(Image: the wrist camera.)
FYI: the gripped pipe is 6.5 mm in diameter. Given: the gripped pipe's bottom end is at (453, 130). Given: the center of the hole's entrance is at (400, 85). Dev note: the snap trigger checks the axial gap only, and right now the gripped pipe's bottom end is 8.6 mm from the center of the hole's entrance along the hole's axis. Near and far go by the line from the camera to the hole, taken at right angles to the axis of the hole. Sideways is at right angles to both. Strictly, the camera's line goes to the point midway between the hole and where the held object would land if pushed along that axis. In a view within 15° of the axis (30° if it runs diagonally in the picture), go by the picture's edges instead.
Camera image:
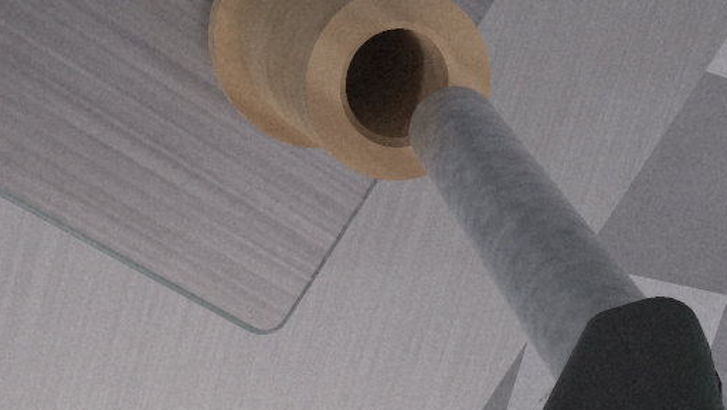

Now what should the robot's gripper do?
Tilt the gripped pipe's back end 9.3 degrees up in the image and 3.5 degrees farther from the camera, pivoting on its tip. Shift the gripped pipe 1 mm up in the image and 2 mm closer to the camera. Then guide it straight in.
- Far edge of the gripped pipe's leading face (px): (490, 152)
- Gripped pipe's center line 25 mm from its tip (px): (553, 272)
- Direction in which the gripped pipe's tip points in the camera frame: [-0.28, -0.46, 0.84]
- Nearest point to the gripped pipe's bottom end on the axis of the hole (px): (441, 108)
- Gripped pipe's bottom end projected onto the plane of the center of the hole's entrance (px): (412, 106)
